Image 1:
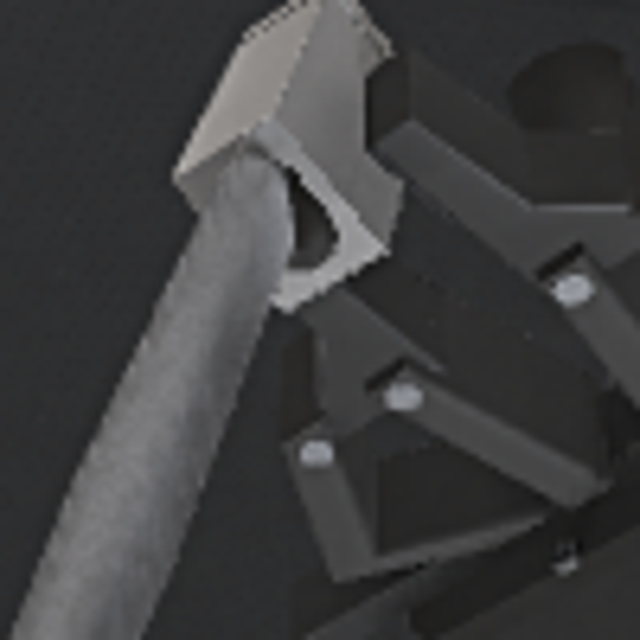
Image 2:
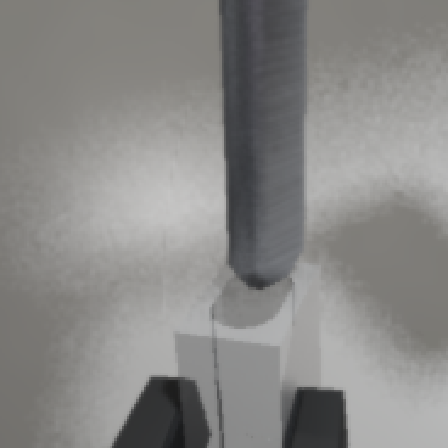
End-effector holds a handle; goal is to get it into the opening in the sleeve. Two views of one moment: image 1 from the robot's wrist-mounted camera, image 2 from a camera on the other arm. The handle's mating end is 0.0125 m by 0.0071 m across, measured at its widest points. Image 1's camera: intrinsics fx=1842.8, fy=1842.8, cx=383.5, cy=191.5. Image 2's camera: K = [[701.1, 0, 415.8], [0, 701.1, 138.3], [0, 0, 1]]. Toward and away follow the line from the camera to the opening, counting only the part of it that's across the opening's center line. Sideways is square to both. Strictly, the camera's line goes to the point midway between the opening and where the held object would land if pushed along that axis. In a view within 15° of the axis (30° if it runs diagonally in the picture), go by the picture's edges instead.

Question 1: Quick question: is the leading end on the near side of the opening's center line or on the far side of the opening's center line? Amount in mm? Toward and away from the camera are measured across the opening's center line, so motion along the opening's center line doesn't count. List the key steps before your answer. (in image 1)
Image 1: leading end at (265, 193), opening at (278, 216)
Image 2: leading end at (267, 276), opening at (253, 295)
Let g be the gap along the axis, d the offset away from image 1's camera, and s the offset to the right in image 1
s ≈ -2.3 mm
In image 1 it looks -1.7 mm out along the axis: 0.51 g + 0.86 d + 0.01 s = -1.7
In image 2 it looks 2.6 mm out along the axis: 0.82 g - 0.11 d - 0.56 s = 2.6
Solving: g = 1.2 mm, d = -2.7 mm
Answer: Near side, 2.7 mm

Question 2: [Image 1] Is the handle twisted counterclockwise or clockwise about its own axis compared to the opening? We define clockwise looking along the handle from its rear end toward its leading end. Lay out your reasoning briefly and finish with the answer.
Across its leading end, its midline runs from (246, 195) to (284, 192)
Matched to the opening, that would run from (249, 203) to (280, 184)
So it's rolled about 27° clockwise
Answer: Clockwise

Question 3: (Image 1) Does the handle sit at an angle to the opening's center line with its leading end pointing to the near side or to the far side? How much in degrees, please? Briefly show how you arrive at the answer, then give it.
If it were straight, the handle would be seen about 30° from end-on
It's seen about 29° from end-on
Its rear end leans 30 - 29 = 1° to the near side, so its leading end points to the far side
Answer: Far side, 1 degree

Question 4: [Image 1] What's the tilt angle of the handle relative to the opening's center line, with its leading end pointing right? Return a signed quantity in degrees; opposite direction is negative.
1

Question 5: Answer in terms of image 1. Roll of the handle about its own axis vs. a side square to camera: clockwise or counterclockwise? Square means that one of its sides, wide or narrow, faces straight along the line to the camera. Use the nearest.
Counterclockwise

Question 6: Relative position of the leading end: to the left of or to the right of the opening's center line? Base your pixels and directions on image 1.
Left

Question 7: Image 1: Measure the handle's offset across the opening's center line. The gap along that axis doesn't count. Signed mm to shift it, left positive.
-2.3 mm
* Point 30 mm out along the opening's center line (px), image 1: (221, 367)
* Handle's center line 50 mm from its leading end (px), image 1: (152, 457)
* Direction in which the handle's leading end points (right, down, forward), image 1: [0.13, -0.44, 0.89]
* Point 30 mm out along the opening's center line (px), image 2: (243, 101)
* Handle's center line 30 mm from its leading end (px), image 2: (265, 84)
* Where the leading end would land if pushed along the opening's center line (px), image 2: (267, 283)
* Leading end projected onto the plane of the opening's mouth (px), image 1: (267, 188)
